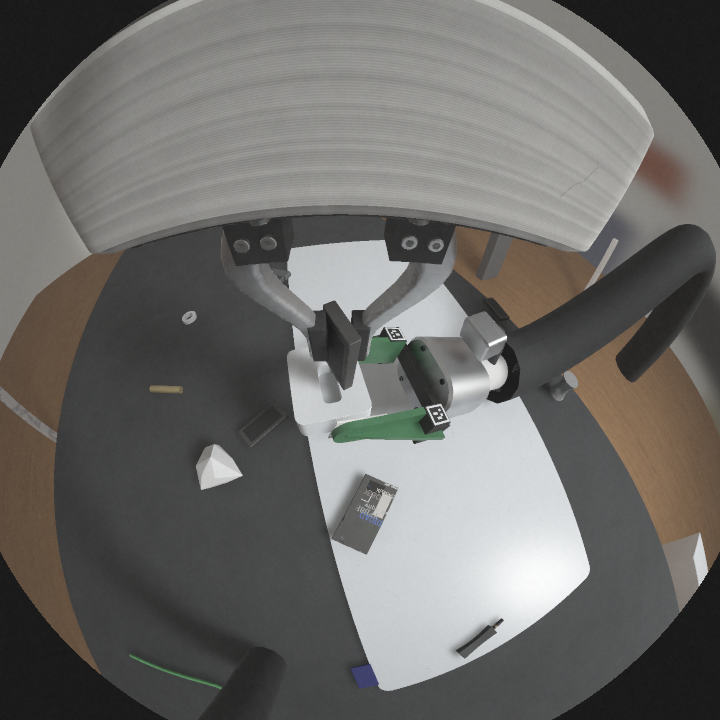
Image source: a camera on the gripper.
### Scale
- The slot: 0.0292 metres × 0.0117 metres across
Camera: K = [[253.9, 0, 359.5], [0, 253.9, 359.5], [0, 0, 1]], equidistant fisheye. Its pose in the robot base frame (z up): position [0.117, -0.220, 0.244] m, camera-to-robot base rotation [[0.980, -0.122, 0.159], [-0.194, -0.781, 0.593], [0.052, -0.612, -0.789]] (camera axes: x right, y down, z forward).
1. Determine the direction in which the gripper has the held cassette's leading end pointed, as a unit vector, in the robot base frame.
[-0.01, 0.19, -0.98]

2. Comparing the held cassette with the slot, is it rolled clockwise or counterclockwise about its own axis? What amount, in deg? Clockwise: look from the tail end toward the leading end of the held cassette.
17° counterclockwise

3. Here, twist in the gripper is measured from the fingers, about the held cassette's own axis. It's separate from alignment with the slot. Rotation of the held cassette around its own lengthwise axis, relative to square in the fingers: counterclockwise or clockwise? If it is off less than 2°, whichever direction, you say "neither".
Counterclockwise

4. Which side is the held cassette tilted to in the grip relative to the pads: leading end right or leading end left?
Left

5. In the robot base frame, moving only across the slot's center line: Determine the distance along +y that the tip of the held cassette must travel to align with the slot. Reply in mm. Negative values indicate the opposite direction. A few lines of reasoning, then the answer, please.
Move right ≈ -6.5 mm, along [1.00, -0.06, 0.02]
Move to the far side ≈ -0.2 mm, along [0.06, 1.00, 0.00]
y: -6.5 × -0.06 + -0.2 × 1.0 = 0.2 mm
=> 0.2

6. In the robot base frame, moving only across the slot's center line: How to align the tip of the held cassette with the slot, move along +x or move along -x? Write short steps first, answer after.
Move right ≈ -6.5 mm, along [1.00, -0.06, 0.02]
Move to the far side ≈ -0.2 mm, along [0.06, 1.00, 0.00]
x: -6.5 × 1.0 + -0.2 × 0.06 = -6.5 mm
=> -x

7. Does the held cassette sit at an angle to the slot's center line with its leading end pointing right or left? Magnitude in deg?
2° left

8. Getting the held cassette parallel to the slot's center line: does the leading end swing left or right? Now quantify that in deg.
2° right

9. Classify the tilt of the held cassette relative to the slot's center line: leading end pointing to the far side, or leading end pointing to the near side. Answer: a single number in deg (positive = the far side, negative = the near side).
11

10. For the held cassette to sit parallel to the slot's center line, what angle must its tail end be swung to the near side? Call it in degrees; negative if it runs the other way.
-11

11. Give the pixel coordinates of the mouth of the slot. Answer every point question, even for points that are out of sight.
[328, 383]

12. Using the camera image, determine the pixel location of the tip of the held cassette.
[338, 372]

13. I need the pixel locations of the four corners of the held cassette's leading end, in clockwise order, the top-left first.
[324, 359], [333, 354], [353, 386], [343, 391]

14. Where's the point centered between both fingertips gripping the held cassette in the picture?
[339, 352]

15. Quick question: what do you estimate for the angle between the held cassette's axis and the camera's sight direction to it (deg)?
24

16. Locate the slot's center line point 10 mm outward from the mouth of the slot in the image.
[327, 374]

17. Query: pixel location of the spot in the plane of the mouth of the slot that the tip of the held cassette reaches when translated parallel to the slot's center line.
[338, 381]

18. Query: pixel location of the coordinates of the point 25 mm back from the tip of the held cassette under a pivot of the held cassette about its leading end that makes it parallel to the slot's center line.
[336, 345]

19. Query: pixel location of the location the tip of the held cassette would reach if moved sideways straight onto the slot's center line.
[327, 373]
